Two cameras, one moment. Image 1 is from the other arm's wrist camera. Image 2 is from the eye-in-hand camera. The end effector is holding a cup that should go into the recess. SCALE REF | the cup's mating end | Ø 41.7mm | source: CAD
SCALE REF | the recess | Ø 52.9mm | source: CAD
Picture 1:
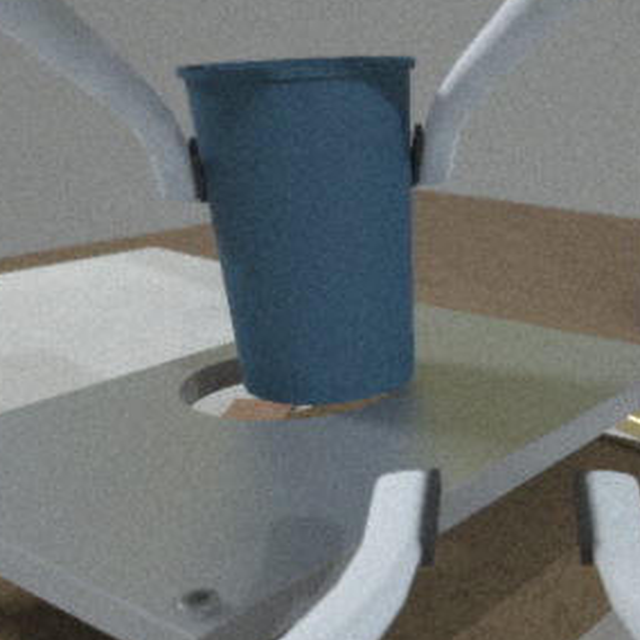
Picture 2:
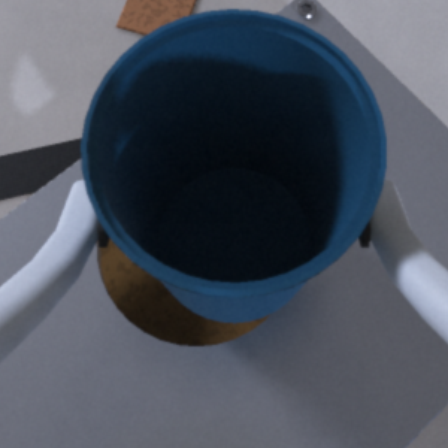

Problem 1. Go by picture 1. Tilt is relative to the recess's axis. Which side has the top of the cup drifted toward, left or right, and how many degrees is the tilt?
Left, 2°
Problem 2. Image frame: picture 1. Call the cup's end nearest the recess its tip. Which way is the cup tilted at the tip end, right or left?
Right
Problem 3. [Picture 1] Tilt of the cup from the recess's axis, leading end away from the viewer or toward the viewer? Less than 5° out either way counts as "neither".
neither
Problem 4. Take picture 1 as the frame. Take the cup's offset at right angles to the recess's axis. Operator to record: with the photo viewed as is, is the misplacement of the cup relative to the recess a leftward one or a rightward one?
Rightward
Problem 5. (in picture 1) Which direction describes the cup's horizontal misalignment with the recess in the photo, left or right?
Right
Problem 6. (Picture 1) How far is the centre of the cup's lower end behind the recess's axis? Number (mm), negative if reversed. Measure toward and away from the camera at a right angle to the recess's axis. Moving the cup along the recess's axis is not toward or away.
0.5
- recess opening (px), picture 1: [291, 381]
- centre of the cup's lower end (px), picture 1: [330, 374]
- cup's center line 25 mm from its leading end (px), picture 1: [319, 275]
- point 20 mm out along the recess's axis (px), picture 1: [284, 302]
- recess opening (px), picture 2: [197, 242]
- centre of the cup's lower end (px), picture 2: [234, 241]
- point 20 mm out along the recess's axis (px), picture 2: [196, 222]
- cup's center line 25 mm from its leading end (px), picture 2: [234, 216]
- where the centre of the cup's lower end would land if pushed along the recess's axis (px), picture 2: [233, 242]
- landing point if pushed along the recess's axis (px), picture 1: [330, 378]
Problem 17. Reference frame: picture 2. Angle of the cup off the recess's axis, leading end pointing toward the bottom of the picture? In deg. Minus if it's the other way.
0
